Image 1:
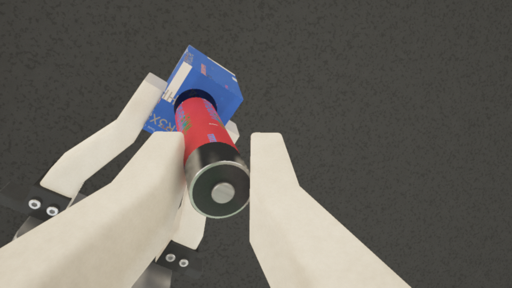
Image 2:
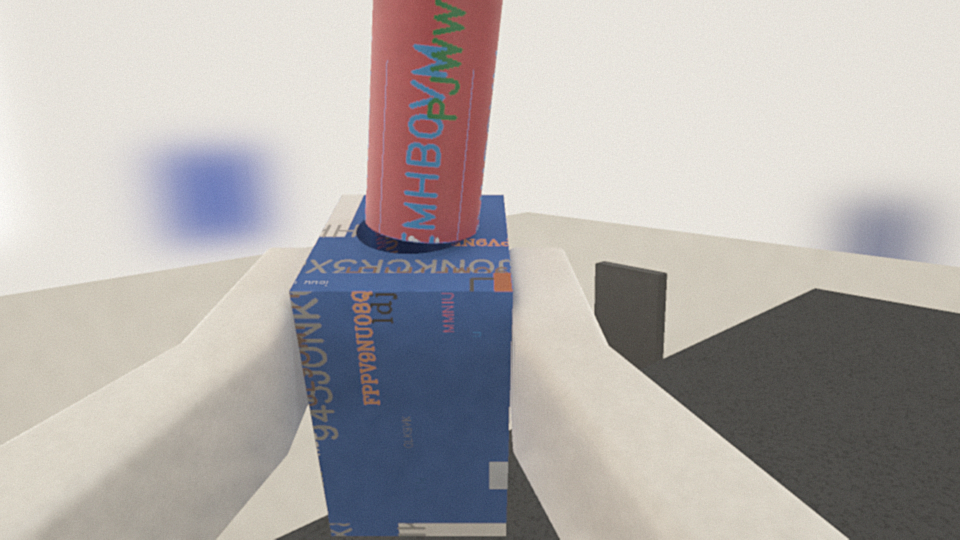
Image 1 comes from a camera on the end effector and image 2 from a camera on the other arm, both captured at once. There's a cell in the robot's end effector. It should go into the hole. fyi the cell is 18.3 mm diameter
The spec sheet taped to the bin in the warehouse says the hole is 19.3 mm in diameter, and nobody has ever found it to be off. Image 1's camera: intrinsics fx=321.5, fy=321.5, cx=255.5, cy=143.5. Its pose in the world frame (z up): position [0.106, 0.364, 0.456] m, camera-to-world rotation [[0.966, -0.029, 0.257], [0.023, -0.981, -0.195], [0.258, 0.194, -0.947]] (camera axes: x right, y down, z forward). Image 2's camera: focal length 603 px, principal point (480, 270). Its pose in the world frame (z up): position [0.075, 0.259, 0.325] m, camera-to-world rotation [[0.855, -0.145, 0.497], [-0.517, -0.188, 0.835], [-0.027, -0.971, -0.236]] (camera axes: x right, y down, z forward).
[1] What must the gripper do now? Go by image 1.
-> Tilt the cell's tail end 8 degrees left and 2 degrees to the far side, pivoting on its tip. Move the cell 2.9 mm to the near side. Then push it straight in.
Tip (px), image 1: (195, 116)
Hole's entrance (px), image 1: (195, 109)
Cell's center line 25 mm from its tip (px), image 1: (203, 137)
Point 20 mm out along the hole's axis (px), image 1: (194, 125)
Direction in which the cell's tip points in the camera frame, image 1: [-0.28, -0.39, 0.88]
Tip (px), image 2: (422, 224)
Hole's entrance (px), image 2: (414, 228)
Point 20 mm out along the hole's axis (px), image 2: (407, 108)
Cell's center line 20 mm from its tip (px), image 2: (431, 99)
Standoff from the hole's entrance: 1.7 mm
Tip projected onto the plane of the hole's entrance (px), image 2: (422, 234)
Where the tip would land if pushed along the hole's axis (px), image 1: (196, 115)
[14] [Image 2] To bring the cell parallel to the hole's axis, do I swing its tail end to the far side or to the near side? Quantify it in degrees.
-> 5 degrees to the near side
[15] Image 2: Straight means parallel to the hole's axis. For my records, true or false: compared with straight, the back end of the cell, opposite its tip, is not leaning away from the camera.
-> False
